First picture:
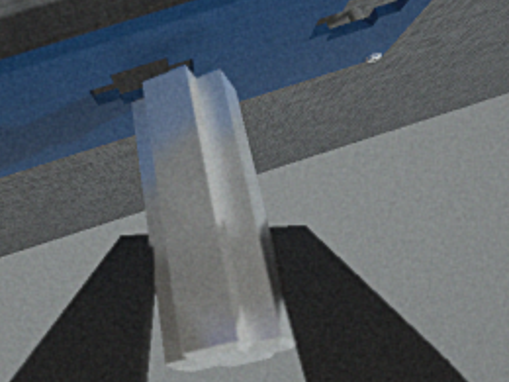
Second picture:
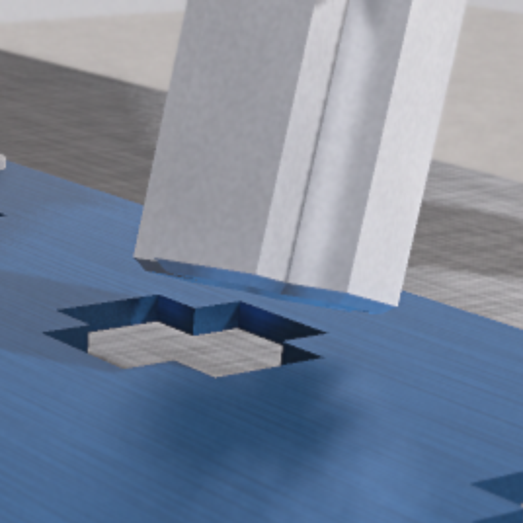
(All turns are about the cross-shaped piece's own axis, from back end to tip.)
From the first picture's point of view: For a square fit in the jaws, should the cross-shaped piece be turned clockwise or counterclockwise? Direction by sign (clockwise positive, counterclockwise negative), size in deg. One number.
21
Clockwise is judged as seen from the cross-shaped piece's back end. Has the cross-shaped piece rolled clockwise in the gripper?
no
